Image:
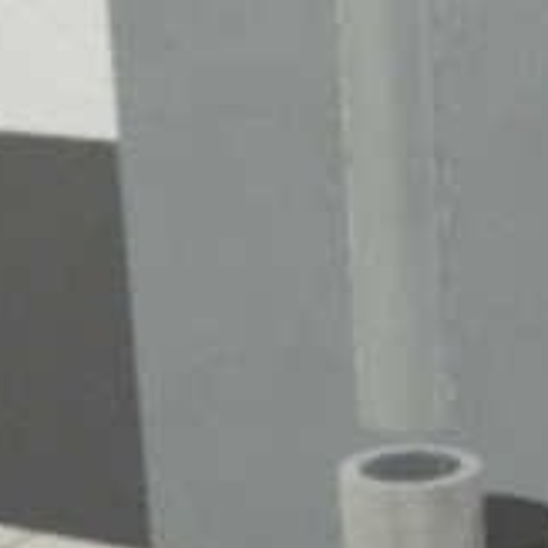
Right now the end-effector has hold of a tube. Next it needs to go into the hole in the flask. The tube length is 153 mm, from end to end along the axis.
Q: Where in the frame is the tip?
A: (407, 417)

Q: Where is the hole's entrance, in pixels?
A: (410, 466)

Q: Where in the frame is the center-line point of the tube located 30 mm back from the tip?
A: (393, 122)

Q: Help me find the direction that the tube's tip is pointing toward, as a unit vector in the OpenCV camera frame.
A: [0.03, 0.93, 0.37]

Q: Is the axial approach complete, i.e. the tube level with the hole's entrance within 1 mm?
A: No

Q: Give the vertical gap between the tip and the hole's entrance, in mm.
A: 5.2 mm

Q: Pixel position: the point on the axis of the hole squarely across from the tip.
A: (408, 417)

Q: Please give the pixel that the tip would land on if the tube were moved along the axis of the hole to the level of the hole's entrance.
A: (409, 467)

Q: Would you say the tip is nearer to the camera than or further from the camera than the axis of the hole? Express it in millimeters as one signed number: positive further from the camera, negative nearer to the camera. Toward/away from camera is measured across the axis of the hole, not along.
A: -0.1
